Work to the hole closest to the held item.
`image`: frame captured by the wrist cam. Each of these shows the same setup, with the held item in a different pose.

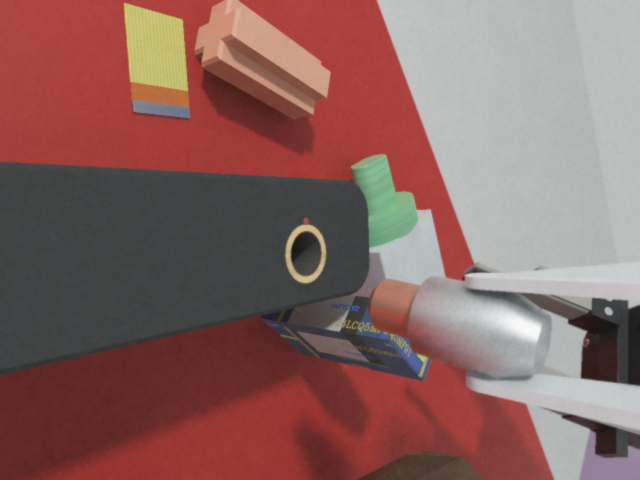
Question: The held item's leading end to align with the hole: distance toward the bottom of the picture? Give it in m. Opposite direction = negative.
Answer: -0.0121

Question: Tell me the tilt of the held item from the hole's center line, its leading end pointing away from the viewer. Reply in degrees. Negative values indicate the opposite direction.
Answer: -4

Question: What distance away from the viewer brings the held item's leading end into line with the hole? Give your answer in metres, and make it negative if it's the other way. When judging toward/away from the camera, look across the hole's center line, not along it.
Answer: 0.0020
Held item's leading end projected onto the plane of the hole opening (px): (298,294)
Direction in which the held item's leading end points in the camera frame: [-0.78, -0.14, 0.61]

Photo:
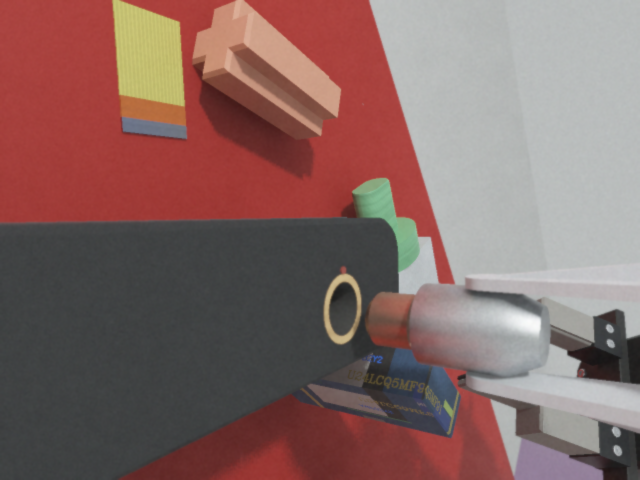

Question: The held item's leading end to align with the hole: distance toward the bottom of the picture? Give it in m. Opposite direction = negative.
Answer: -0.0015

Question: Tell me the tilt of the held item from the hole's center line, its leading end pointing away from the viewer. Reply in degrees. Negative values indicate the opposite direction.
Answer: 0

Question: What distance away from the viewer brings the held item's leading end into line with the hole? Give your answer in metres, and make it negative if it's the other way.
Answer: -0.0056
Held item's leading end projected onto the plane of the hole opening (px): (354,315)
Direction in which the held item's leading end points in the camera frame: [-0.82, 0.00, 0.57]

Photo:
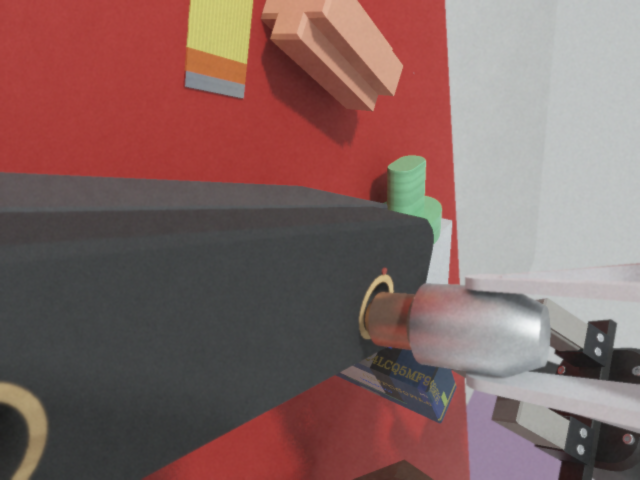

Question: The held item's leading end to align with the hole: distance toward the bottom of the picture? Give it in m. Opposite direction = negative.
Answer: -0.0029

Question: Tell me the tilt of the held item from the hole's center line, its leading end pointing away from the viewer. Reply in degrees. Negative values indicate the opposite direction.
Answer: 5

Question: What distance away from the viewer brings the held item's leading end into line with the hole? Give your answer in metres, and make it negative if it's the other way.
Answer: 0.0025
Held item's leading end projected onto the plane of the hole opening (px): (369,316)
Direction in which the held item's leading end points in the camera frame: [-0.82, 0.00, 0.57]
